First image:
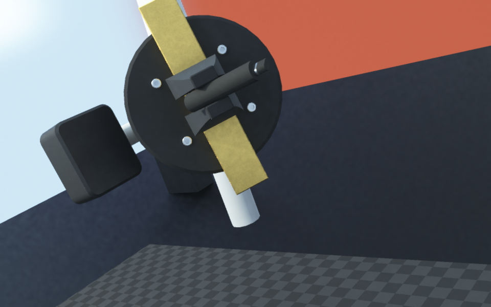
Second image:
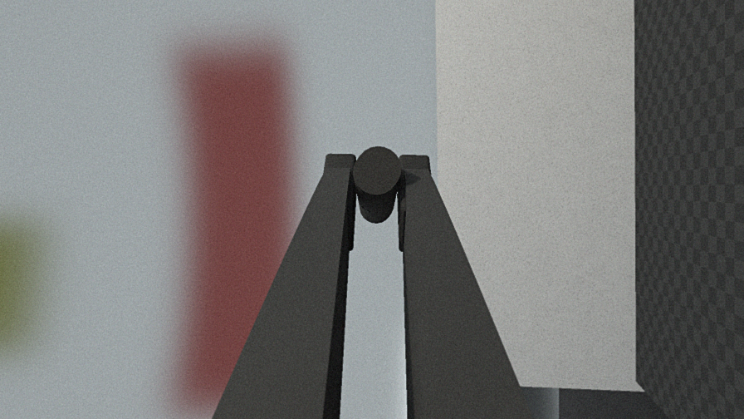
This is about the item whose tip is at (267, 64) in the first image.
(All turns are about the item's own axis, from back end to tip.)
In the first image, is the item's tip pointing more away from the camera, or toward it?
Toward
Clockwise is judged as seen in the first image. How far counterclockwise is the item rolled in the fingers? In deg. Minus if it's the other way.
+32
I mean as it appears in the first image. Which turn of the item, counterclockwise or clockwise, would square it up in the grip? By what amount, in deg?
32 degrees clockwise
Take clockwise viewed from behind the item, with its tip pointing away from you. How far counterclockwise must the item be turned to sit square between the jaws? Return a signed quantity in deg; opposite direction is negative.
+32
